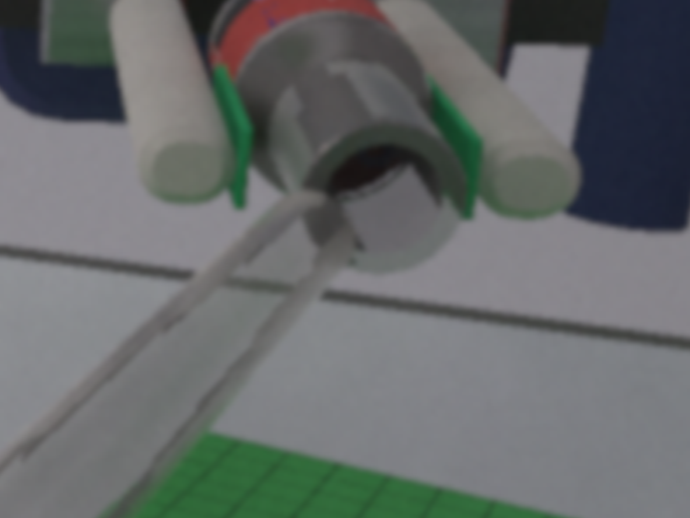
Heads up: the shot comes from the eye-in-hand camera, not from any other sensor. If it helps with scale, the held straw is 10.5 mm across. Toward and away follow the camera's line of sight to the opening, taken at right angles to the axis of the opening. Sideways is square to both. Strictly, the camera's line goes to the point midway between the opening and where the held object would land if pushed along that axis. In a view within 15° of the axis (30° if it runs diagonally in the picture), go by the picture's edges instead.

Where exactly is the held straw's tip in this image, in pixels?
[307, 236]
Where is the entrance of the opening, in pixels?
[383, 199]
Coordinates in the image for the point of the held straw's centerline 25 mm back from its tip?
[258, 287]
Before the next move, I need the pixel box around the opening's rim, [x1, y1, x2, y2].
[323, 143, 443, 253]
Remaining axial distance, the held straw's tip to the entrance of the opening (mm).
6.8 mm
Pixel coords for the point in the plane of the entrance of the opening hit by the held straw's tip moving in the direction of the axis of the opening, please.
[300, 218]
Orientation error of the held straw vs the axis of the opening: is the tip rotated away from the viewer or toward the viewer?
Away
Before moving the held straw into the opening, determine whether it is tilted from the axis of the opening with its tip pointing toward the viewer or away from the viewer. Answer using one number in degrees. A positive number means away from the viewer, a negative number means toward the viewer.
13
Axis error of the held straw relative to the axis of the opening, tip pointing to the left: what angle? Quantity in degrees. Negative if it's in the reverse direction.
-14
